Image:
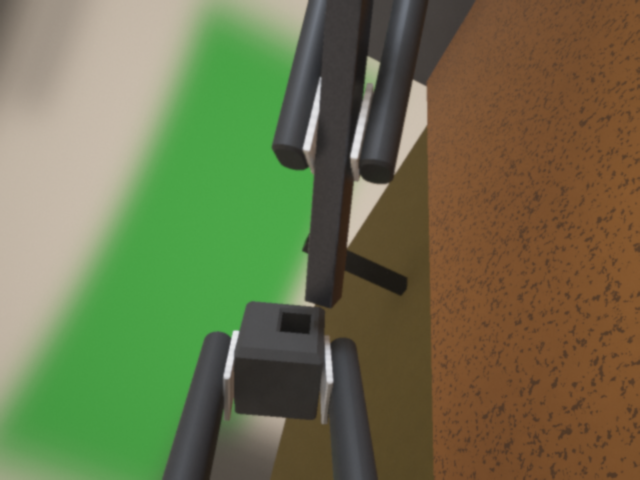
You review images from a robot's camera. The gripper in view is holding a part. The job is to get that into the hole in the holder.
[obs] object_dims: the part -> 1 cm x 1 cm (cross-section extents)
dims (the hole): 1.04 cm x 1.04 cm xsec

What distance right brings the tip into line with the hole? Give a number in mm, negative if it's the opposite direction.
-8.6
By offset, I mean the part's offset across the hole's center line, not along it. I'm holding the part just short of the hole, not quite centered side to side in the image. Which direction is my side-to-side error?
Rightward.
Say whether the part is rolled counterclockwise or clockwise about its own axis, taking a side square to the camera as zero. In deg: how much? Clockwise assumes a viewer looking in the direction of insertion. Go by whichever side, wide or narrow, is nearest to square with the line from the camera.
clockwise, 21.1°
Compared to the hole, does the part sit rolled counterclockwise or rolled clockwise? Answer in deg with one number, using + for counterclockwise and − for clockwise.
-23.0
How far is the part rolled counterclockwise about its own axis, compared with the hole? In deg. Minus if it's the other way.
-23.0
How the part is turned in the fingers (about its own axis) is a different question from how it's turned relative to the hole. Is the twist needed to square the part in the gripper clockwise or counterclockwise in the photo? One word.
counterclockwise
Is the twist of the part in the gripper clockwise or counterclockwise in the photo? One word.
clockwise
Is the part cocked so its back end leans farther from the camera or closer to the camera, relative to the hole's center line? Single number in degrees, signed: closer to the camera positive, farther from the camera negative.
-10.0
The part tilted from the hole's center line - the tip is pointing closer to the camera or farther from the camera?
closer
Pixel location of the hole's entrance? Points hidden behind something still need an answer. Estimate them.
[296, 320]
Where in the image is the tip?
[323, 298]
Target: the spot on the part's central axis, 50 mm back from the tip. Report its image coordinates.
[336, 150]
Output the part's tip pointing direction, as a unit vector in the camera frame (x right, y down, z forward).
[-0.08, 0.93, 0.36]
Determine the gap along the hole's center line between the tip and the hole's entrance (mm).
10.7 mm
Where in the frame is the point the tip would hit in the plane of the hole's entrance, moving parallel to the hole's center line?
[320, 322]
